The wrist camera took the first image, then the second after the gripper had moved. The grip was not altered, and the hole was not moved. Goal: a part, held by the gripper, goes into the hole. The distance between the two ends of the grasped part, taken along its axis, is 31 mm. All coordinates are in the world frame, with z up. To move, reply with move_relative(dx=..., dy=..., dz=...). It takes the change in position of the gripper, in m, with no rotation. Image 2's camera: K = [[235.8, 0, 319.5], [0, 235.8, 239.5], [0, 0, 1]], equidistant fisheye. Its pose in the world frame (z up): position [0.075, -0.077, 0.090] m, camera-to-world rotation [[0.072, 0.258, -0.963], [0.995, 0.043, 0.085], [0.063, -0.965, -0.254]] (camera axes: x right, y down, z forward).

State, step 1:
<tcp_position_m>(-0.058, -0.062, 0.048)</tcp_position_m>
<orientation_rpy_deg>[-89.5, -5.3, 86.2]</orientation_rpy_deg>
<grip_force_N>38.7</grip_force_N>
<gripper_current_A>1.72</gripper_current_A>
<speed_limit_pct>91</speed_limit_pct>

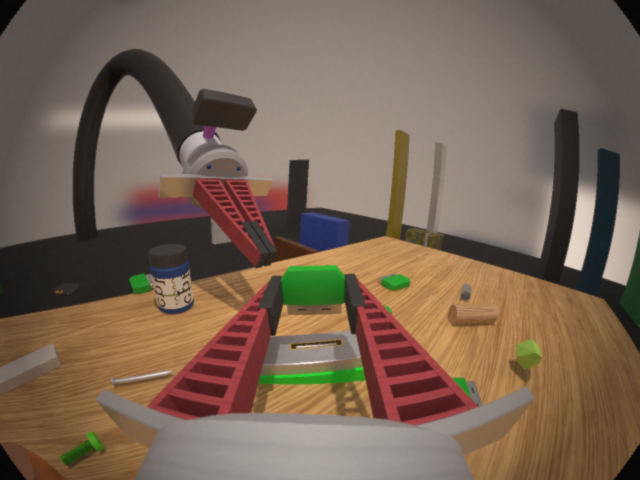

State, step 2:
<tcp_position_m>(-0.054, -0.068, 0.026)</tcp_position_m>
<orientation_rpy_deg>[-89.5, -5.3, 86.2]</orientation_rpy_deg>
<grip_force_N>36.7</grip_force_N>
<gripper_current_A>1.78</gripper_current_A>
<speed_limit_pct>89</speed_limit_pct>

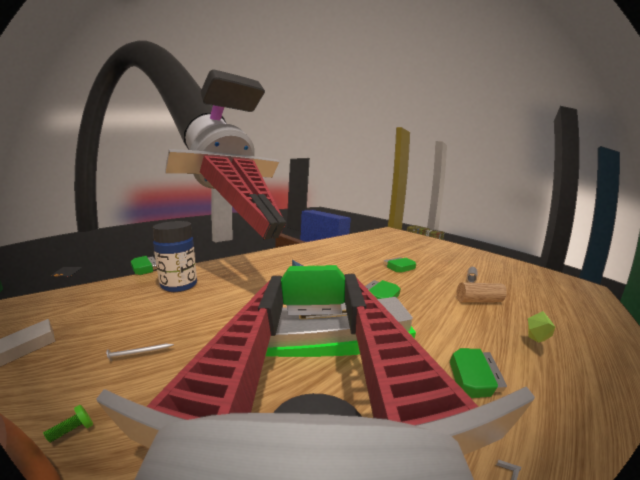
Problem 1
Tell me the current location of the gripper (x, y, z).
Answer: (-0.054, -0.068, 0.026)
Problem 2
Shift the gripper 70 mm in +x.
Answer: move_relative(dx=0.070, dy=0.000, dz=0.000)
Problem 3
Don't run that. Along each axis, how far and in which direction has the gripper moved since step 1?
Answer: (0.004, -0.006, -0.022)
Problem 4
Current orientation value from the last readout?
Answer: [-89.5, -5.3, 86.2]
